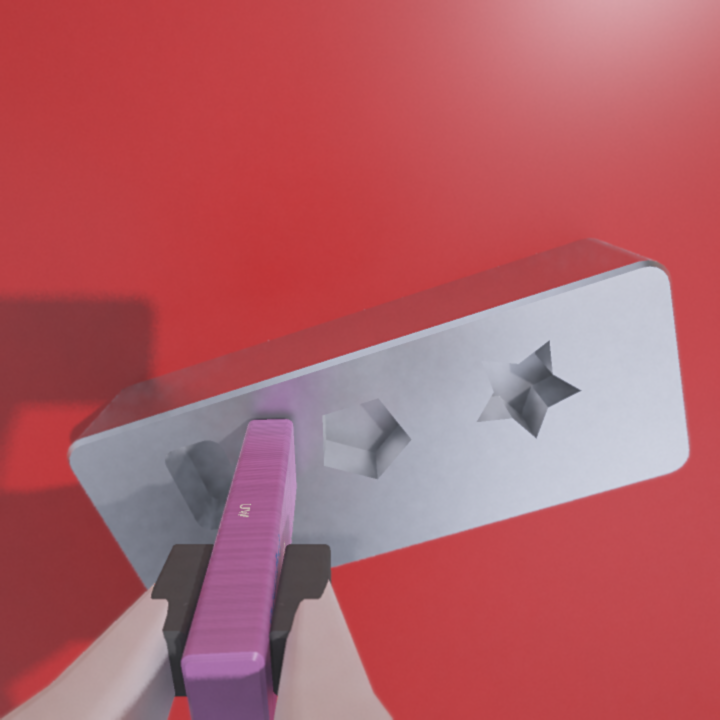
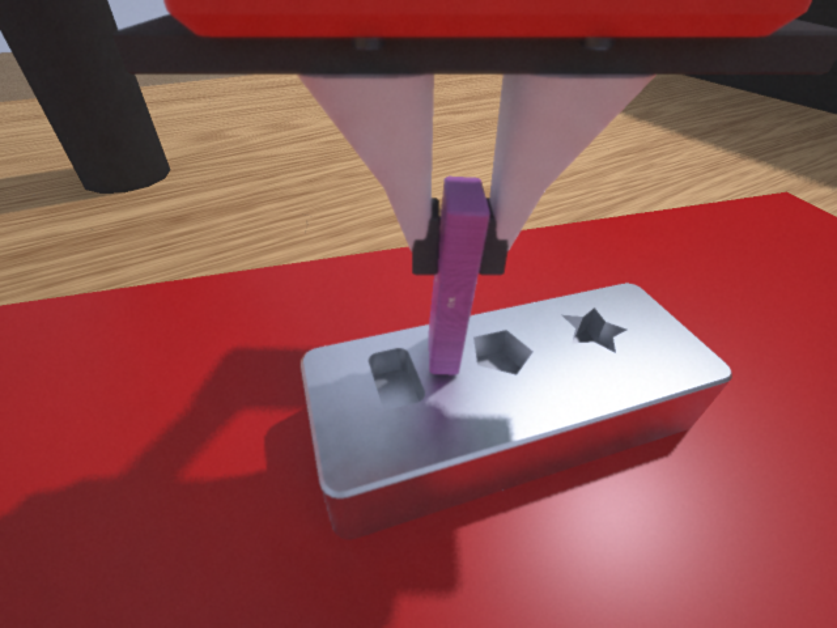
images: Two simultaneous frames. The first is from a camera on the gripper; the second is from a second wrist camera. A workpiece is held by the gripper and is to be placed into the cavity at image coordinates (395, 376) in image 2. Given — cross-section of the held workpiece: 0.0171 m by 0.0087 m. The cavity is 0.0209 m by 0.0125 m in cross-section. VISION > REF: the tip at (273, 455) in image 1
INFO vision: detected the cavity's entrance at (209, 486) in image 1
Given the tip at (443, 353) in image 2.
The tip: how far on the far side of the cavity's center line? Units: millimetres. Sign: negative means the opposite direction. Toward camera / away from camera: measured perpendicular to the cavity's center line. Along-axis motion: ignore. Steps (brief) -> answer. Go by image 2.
Image 2: tip at (443, 353), cavity at (395, 376)
Image 1: tip at (273, 455), cavity at (209, 486)
Let g be the gap along the axis, d the offset away from image 2's camera, and s the offset to the right in image 2
s ≈ 13.5 mm
In image 2 it looks 6.5 mm out along the axis: 0.63 g + 0.77 d - 0.07 s = 6.5
In image 1 it looks -9.4 mm out along the axis: 0.61 g - 0.74 d - 0.29 s = -9.4
Solving: g = 1.4 mm, d = 8.5 mm
=> 8.5

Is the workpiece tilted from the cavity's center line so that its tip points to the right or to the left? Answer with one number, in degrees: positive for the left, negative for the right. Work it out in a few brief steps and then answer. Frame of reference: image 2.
Tip at (443, 353)
50 mm back along its center line: (465, 200)
If it were straight, that would be at (458, 198)
The difference has a component of 6.7 px to the right
At about 4.57 px/mm, that's 6.7 / 4.57 = 1.5 mm
Its back end leans asin(1.5 / 50) = 2° that way, so its tip points to the left
=> 2

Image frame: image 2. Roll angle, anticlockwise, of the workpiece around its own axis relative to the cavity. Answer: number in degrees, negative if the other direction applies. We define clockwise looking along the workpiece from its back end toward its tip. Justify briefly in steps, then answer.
Across its tip, its midline runs from (430, 352) to (455, 353)
Matched to the cavity, that would run from (431, 355) to (454, 350)
So it's rolled about 18° clockwise
=> -18

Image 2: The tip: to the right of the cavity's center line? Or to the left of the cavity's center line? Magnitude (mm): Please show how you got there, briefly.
Tip at (443, 353), cavity at (395, 376)
Gap along the axis ≈ 1.3 mm
Pushed straight in, it lands at (442, 356)
Its miss has a component of 46.0 px to the right
Scale that way ≈ 3.41 px/mm
Offset = 46.0 / 3.41 = 13.5 mm
=> Right, 13.5 mm

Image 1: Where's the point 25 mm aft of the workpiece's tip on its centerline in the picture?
(257, 543)

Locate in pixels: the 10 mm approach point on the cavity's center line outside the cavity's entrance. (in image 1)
(197, 518)

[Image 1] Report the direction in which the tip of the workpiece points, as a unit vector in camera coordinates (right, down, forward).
[-0.06, -0.37, 0.93]

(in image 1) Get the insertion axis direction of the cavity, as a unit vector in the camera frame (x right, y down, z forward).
[-0.03, -0.36, 0.93]

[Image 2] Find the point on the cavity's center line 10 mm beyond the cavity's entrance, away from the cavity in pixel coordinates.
(395, 352)

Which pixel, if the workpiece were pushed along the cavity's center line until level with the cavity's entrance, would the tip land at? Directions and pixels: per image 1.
(274, 452)
